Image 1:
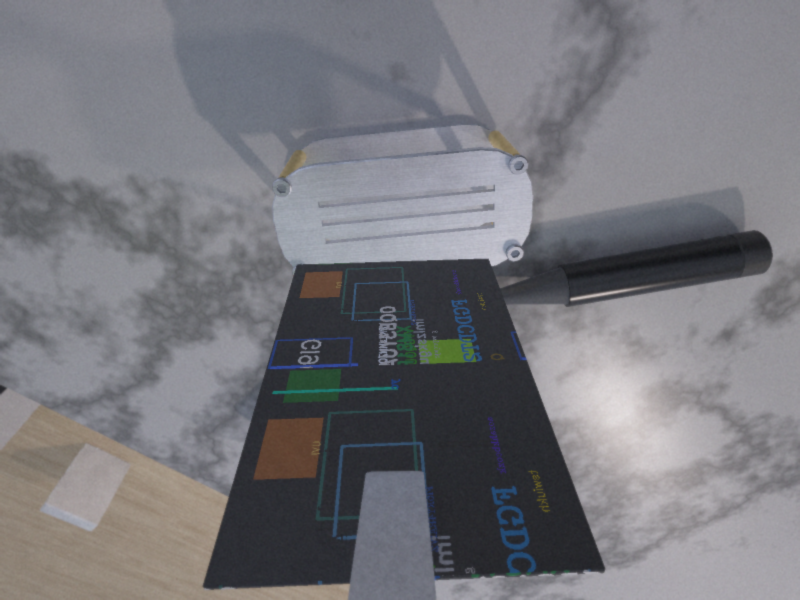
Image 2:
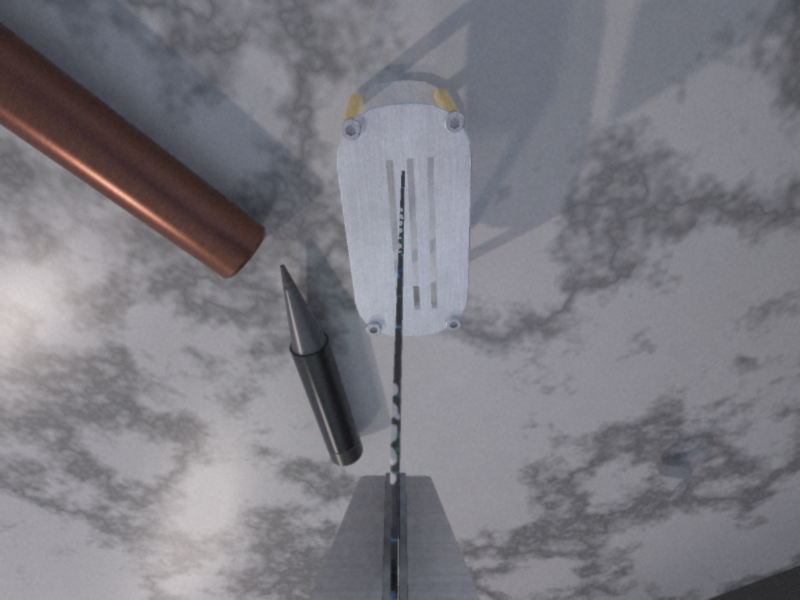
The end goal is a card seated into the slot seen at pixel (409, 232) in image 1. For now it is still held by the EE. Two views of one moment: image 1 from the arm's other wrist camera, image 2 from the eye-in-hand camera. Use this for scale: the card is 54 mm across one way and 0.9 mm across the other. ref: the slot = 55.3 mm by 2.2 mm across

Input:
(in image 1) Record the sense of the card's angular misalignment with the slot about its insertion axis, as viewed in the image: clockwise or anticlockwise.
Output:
clockwise

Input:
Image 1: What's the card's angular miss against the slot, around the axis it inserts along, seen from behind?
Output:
3.9 degrees clockwise

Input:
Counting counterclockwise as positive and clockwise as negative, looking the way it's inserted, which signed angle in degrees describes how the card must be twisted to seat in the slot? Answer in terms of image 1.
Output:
3.9°

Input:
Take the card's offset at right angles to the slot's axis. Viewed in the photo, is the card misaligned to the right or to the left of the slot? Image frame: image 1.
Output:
Left

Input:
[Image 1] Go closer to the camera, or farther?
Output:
Farther.

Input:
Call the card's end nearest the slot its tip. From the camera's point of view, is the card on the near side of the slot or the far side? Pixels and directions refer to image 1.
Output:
The near side.

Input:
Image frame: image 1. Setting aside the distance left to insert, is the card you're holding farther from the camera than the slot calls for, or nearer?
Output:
Nearer

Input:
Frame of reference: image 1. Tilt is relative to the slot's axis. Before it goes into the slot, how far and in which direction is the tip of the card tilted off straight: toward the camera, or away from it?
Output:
2.7° toward the camera
